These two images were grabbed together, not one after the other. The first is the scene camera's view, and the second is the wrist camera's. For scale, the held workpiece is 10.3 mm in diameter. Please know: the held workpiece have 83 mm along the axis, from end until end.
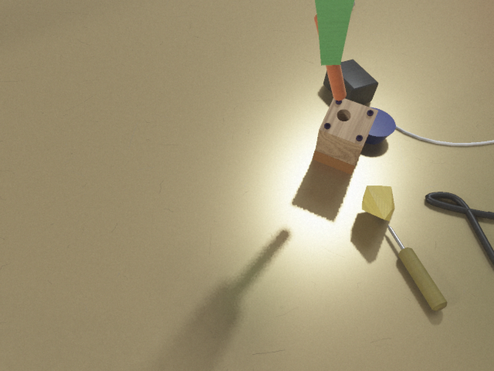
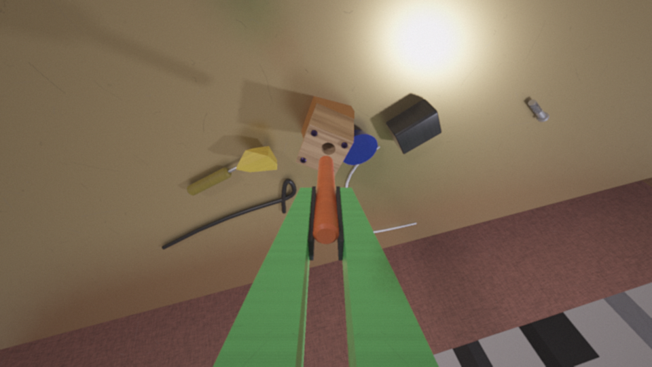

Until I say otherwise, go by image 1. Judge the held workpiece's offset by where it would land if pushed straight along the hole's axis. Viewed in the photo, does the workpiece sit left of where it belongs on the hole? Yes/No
Yes
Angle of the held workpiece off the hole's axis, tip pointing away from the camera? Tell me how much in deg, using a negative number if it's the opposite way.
-2
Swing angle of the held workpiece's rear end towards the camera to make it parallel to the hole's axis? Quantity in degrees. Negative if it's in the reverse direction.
2
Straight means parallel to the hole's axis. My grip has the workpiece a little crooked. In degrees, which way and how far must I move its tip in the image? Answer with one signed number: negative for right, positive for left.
16°
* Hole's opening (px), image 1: (343, 115)
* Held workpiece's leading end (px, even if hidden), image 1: (340, 96)
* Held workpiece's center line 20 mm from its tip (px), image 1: (336, 80)
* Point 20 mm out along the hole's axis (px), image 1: (347, 102)
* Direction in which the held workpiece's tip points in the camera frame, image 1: [0.33, 0.43, 0.84]
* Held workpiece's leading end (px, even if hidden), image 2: (325, 161)
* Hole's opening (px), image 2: (328, 148)
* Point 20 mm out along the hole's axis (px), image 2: (325, 163)
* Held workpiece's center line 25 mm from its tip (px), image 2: (325, 175)
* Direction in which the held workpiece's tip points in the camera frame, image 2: [0.00, -0.43, 0.90]
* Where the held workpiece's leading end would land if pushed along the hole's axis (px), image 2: (329, 141)
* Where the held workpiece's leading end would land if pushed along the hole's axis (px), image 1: (335, 114)
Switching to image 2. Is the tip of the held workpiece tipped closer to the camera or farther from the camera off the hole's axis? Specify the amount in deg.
16° farther
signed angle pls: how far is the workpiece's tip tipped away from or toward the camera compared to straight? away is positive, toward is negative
+16°
